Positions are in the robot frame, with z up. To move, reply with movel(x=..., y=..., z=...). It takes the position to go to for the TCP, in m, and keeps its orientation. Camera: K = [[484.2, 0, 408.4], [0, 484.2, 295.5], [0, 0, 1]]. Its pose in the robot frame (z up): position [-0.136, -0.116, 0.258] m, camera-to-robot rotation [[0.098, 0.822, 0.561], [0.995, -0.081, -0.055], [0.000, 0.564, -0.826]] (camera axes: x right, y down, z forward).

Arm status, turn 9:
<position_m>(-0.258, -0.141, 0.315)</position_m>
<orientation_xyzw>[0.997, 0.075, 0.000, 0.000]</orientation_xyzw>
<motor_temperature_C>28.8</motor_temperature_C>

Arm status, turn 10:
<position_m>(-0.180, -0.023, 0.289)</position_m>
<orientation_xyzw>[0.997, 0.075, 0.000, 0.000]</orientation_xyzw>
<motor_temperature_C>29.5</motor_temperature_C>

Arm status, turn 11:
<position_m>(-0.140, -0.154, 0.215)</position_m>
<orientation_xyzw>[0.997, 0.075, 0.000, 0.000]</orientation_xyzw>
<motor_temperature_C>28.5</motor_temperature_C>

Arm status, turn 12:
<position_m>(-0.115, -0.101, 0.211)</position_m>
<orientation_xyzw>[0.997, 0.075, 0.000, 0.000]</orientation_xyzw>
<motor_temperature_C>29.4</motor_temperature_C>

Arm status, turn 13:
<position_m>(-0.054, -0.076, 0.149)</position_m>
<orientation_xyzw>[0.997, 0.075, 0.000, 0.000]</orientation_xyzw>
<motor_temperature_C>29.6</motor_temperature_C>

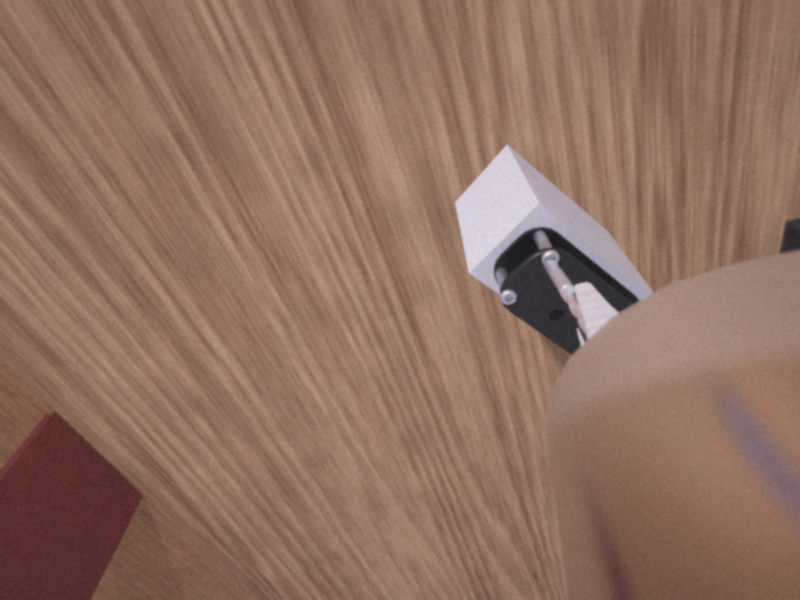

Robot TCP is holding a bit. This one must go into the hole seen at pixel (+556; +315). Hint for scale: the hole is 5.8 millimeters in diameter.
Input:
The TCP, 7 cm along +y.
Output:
movel(x=-0.054, y=-0.006, z=0.149)
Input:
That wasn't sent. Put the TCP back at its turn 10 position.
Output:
movel(x=-0.180, y=-0.023, z=0.289)
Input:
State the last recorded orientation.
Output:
[0.997, 0.075, 0.000, 0.000]
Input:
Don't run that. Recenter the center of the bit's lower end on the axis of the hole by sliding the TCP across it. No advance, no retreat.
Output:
movel(x=-0.027, y=-0.071, z=0.149)
